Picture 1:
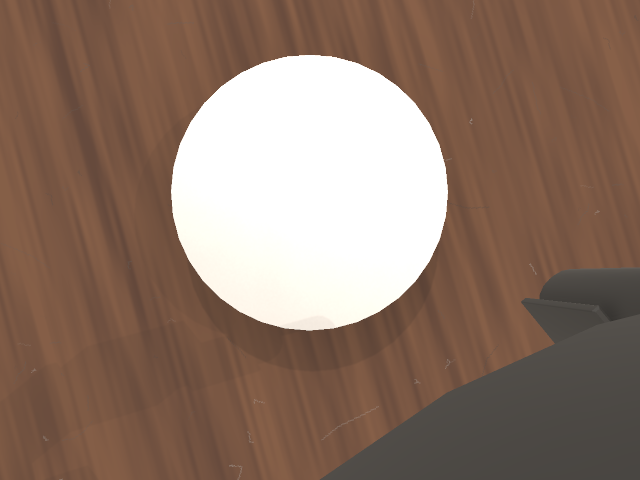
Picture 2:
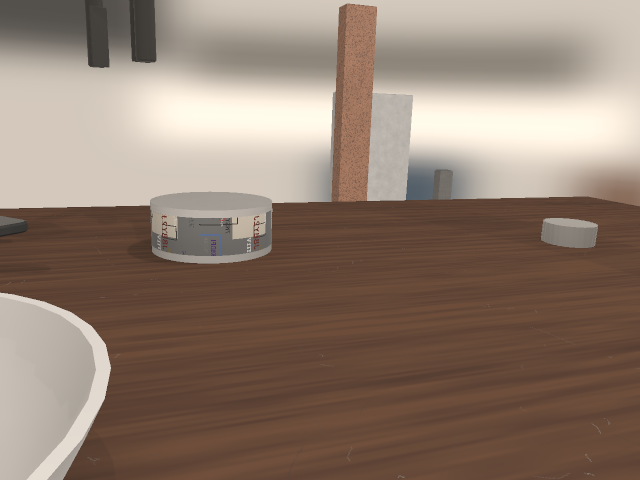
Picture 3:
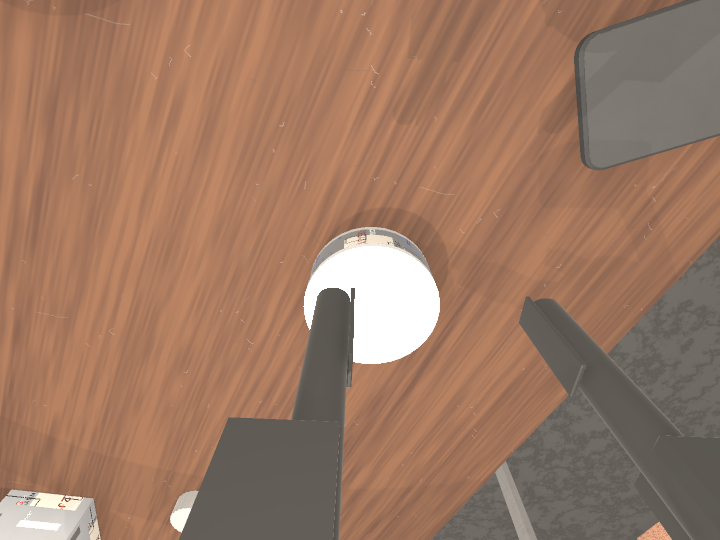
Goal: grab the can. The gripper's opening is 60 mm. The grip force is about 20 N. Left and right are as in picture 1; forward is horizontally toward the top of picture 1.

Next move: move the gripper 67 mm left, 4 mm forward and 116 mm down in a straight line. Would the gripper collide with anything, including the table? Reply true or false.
true
